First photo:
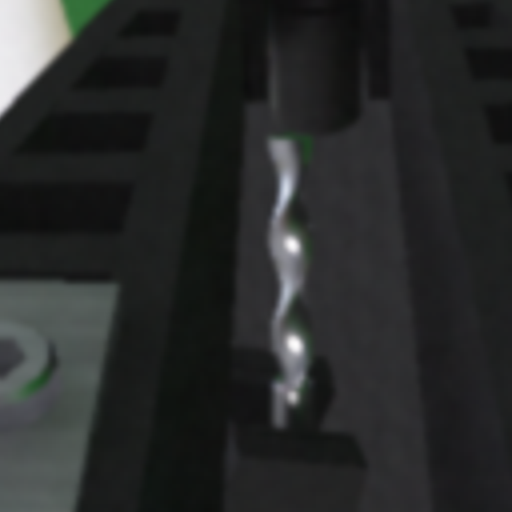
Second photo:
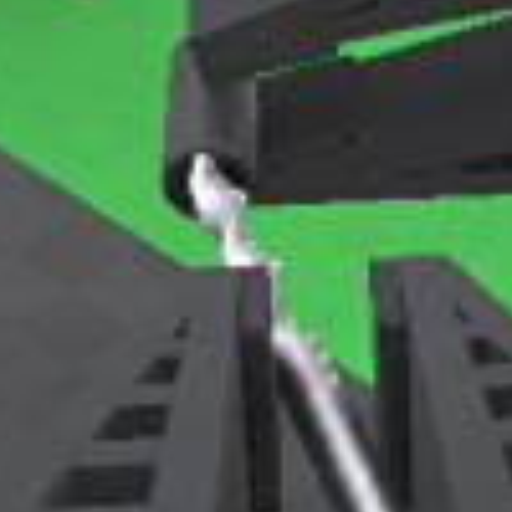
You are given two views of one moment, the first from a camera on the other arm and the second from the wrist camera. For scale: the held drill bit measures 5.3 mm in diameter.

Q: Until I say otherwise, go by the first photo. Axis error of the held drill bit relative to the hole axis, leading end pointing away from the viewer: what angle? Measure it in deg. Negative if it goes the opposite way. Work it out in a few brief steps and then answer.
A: Leading end at x=290, y=137
30 mm back along its center line: x=292, y=364
If it were straight, that would be at x=296, y=330
The difference has a component of 40.2 px toward the viewer
At about 4.94 px/mm, that's 40.2 / 4.94 = 8.1 mm
Its rear end leans asin(8.1 / 30) = 16° that way, so its leading end points away from the viewer
=> 16
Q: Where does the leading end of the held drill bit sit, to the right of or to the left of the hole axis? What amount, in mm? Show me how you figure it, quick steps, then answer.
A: Leading end at x=290, y=137, hole at x=317, y=114
Gap along the axis ≈ 2.6 mm
Pushed straight in, it lands at x=289, y=118
Its miss has a component of 28.0 px to the left
Scale that way ≈ 8.39 px/mm
Offset = 28.0 / 8.39 = 3.3 mm
=> left, 3.3 mm
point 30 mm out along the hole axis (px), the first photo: x=321, y=311
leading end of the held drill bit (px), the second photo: x=207, y=174
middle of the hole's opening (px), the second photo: x=209, y=185
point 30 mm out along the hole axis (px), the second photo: x=205, y=378
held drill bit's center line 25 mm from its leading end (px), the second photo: x=271, y=308
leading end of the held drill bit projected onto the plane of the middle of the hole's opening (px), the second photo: x=207, y=159
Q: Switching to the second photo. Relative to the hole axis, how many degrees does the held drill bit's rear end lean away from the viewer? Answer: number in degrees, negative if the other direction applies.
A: -6
